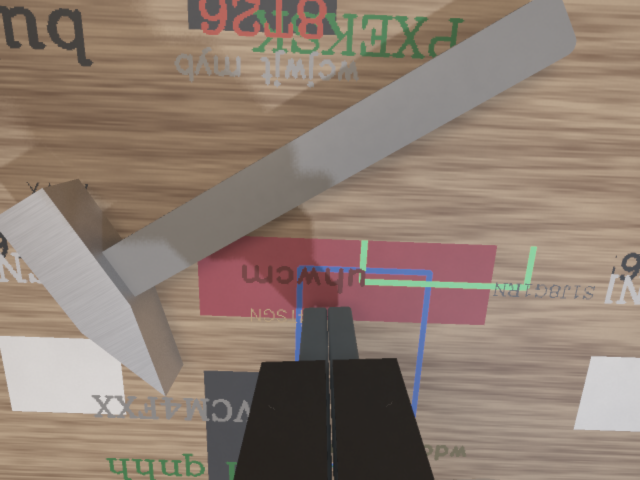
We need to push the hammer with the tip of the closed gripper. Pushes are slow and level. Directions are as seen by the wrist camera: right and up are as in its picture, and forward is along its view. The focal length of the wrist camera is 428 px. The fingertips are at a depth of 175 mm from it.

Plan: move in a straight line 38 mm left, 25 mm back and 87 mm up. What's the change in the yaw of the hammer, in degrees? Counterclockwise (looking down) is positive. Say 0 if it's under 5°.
40
